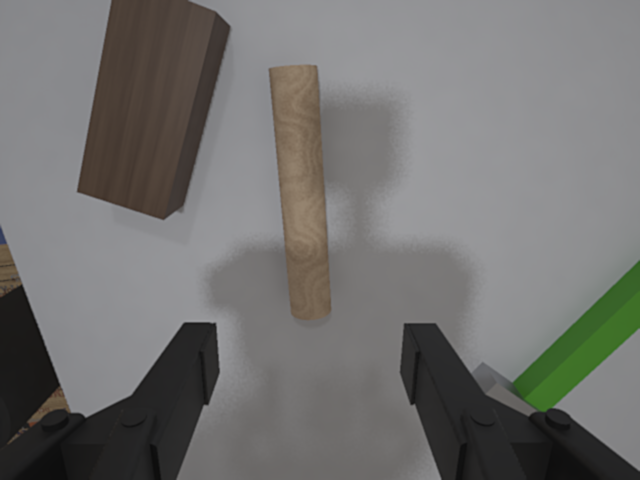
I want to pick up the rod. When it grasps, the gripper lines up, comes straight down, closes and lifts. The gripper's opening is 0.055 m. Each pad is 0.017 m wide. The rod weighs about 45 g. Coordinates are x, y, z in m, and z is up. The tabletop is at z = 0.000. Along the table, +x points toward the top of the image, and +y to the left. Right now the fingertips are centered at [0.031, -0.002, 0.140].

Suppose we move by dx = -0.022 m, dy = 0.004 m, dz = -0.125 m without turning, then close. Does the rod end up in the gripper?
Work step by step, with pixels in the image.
Open fingertips: [258, 265] and [349, 266]
Their height above the table: 0.015 m
Way in: clear.
The fingers overlap it by 0.011 m from their tips.
Width at the pads: 0.025 m
Once gripped, the pads press on it about 15° from head-on.
Weight: about 45 g
Center of mass: [302, 199], 0.040 m horizontally from the middle of where it's gripped
The pads can hold that.
Answer: Yes.

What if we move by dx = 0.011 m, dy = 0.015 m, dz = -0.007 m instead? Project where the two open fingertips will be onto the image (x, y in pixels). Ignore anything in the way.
[172, 305] and [351, 306]

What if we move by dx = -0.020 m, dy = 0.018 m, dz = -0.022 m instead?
[186, 362] and [337, 362]

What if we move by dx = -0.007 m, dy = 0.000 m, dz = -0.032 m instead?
[238, 316] and [382, 317]
